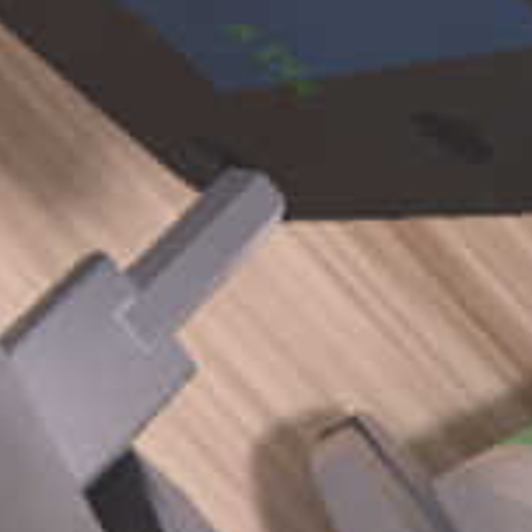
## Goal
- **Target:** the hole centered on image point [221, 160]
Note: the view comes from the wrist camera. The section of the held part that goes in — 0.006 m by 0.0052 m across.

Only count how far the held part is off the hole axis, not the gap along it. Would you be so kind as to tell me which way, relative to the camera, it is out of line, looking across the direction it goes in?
Toward the camera
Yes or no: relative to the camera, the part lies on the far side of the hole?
No
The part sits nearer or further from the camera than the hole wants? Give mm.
Nearer, 14.2 mm.
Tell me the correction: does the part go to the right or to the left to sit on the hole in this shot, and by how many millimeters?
To the left, 3.9 millimeters
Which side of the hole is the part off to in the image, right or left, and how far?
Right, 3.9 mm
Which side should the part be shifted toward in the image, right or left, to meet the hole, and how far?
Left, 3.9 mm
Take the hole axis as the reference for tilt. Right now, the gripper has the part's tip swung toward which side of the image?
Right
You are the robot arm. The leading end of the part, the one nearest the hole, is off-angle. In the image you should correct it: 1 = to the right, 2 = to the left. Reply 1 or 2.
2
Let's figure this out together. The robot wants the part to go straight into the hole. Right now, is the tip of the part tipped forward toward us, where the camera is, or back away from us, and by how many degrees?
Back away from us, 17 degrees.
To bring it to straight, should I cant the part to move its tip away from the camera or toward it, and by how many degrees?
Tip toward the camera, 17°
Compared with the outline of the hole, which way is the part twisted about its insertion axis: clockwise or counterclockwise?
It's twisted counterclockwise.
